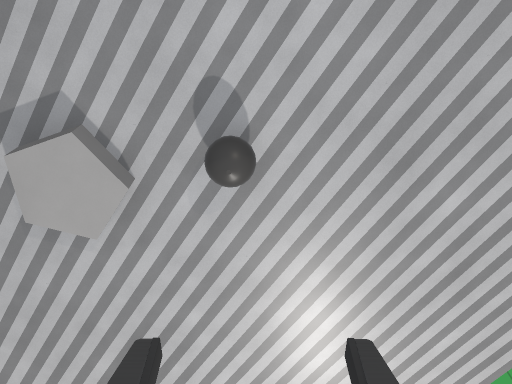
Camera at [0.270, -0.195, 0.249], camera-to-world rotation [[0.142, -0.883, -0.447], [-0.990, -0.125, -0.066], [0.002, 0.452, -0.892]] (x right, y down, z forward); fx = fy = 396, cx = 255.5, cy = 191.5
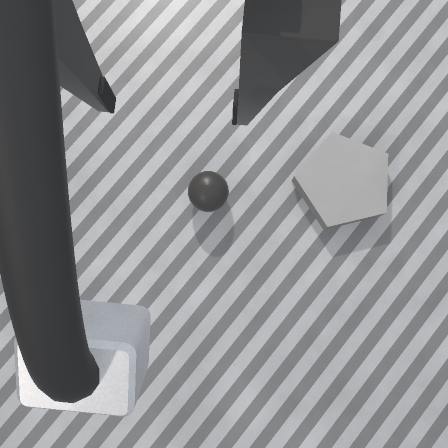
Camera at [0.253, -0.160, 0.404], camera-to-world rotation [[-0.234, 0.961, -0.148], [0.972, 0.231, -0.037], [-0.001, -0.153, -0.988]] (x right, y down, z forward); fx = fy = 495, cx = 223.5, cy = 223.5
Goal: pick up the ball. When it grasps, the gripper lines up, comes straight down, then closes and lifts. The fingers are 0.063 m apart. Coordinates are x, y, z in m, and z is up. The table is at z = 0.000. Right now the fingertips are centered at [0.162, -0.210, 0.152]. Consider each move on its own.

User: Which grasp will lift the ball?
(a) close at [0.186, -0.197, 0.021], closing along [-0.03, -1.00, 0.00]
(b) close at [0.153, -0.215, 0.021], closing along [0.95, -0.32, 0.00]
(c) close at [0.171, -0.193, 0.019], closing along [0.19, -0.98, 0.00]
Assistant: (c)

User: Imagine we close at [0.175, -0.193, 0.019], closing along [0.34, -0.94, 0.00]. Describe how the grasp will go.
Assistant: It's held firmly, and lifts cleanly.

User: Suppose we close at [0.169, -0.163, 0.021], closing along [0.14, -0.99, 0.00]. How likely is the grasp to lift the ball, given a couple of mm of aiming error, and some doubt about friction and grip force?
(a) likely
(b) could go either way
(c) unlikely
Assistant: c

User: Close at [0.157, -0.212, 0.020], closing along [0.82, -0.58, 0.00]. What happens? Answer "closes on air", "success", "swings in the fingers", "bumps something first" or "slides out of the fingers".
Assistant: closes on air

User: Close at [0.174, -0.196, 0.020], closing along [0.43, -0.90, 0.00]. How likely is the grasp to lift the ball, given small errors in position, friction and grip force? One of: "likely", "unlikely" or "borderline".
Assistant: borderline

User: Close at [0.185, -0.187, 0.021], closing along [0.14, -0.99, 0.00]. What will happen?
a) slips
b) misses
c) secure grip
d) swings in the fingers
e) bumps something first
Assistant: a
